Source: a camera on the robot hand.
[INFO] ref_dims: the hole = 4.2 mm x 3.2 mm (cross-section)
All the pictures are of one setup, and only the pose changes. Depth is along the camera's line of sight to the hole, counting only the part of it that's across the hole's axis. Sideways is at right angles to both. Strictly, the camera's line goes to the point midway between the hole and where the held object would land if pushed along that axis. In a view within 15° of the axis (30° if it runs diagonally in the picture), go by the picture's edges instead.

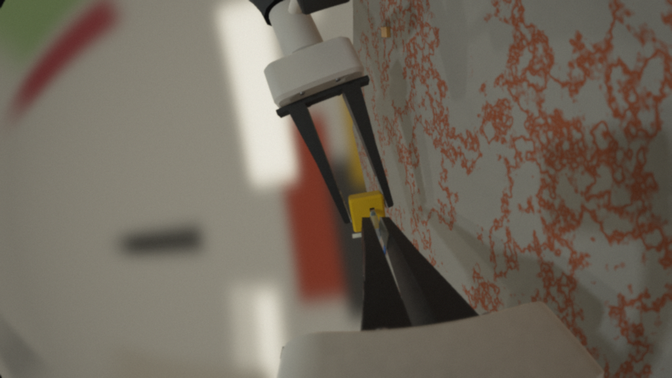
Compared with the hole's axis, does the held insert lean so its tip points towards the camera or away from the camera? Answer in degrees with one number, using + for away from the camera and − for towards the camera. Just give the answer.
-1

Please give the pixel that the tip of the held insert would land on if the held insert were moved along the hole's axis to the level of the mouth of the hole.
[372, 209]

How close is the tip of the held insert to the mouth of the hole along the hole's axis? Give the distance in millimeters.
2.5 mm

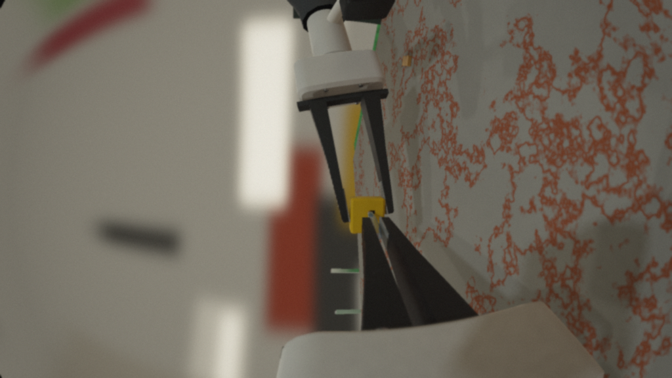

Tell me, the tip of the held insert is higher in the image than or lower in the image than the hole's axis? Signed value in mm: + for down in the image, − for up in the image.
-0.3

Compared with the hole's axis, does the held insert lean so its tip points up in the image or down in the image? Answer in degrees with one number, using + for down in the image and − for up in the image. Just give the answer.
-9

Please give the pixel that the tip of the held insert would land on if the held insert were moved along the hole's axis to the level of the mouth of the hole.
[369, 211]

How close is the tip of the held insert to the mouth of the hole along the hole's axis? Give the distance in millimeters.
Hard to tell from nearly end-on: probably 0 to 10 mm. A look from the side would settle it.

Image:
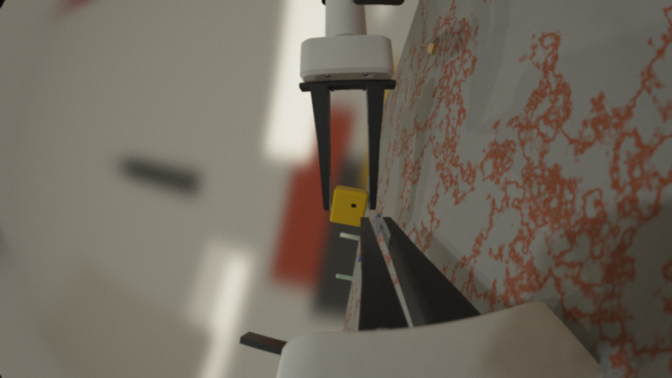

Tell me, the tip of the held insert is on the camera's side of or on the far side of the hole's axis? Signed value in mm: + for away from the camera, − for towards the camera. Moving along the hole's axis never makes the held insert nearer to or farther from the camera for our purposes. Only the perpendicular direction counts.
5.5

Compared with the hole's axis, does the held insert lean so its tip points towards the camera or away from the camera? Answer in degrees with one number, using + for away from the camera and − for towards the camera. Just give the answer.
1

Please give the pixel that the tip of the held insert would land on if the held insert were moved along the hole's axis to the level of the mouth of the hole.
[379, 211]

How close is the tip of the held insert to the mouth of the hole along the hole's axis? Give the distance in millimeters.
Hard to tell at this size: probably 0 to 13 mm. A closer look would settle it.

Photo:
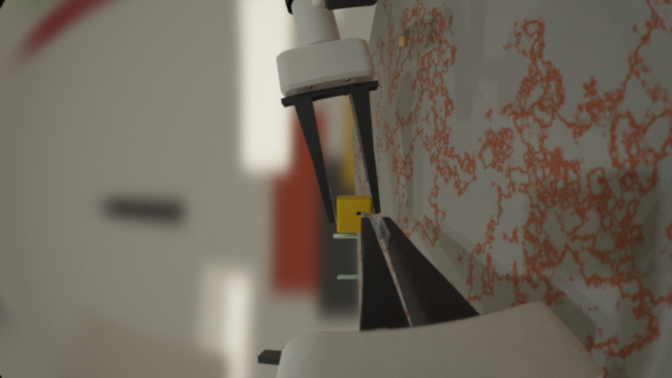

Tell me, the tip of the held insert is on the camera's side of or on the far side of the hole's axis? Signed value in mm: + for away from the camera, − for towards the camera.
-0.7

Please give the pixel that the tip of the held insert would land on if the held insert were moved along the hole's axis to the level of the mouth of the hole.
[363, 211]

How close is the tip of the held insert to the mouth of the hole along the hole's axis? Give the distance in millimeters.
3.3 mm

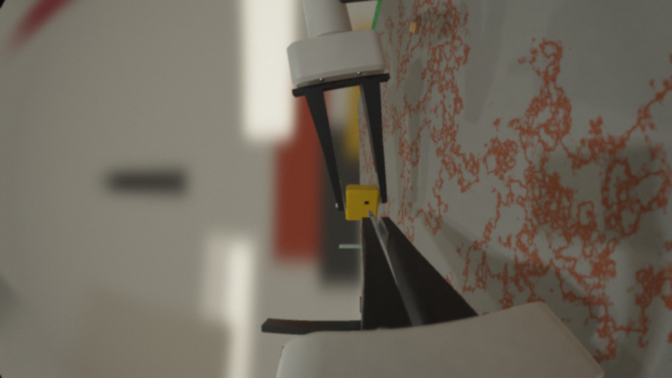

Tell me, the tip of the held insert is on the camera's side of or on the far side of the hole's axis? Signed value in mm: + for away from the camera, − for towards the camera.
0.5

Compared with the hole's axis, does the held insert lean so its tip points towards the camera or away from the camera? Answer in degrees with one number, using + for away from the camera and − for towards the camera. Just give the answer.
7

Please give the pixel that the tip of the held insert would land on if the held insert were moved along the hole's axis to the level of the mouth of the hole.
[367, 203]

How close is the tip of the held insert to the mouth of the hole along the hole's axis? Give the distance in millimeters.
18.2 mm

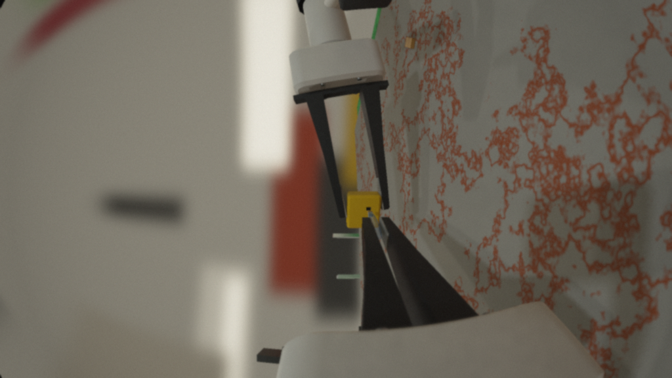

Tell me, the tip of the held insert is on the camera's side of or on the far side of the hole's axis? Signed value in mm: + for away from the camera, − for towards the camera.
0.0

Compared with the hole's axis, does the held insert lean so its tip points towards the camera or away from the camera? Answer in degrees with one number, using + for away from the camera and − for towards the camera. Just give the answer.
0

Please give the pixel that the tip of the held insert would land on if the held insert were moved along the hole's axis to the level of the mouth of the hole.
[368, 208]

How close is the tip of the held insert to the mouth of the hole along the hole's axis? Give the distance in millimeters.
Hard to tell at this size: probably 0 to 18 mm. A closer look would settle it.

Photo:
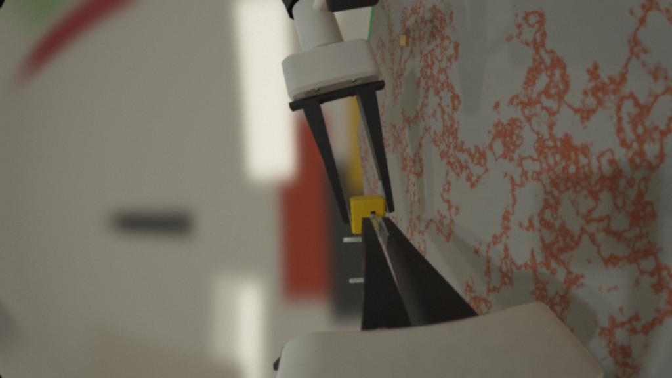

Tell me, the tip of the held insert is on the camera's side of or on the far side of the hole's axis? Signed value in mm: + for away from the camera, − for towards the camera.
0.4

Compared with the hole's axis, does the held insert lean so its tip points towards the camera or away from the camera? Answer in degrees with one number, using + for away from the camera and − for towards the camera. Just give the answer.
5

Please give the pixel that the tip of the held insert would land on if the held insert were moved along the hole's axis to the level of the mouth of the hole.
[371, 213]

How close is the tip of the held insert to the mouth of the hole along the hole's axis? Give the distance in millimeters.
2.3 mm

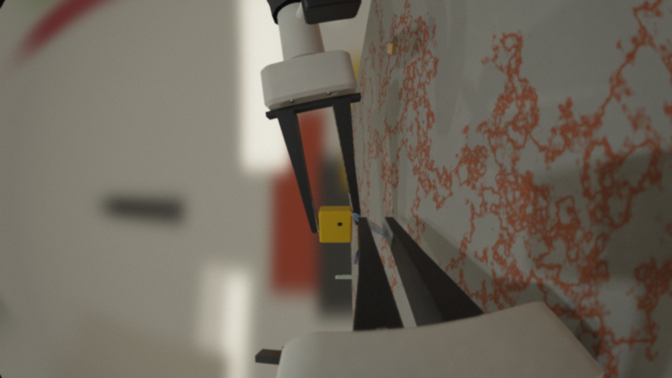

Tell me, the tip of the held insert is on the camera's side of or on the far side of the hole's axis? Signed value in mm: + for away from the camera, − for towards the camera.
-13.1

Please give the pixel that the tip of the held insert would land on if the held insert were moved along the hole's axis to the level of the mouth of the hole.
[351, 210]

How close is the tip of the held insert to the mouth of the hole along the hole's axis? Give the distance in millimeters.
9.4 mm
